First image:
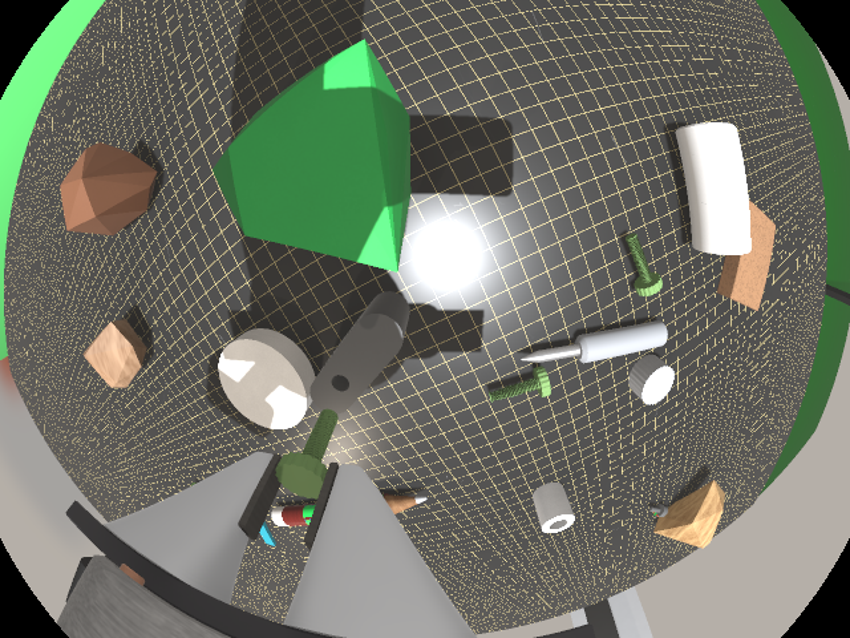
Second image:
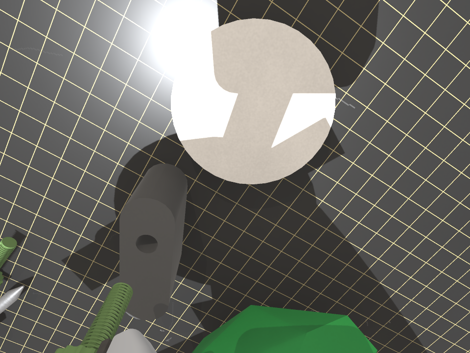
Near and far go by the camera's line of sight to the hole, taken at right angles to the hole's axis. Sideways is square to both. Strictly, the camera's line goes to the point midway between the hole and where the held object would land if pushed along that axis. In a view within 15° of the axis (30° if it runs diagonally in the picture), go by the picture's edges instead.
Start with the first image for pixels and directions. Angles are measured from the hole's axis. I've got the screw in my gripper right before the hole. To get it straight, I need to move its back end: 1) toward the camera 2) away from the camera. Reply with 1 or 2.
1

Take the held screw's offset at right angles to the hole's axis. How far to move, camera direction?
1.1 mm away from the camera.

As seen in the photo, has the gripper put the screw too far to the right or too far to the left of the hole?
It has put it too far to the right.
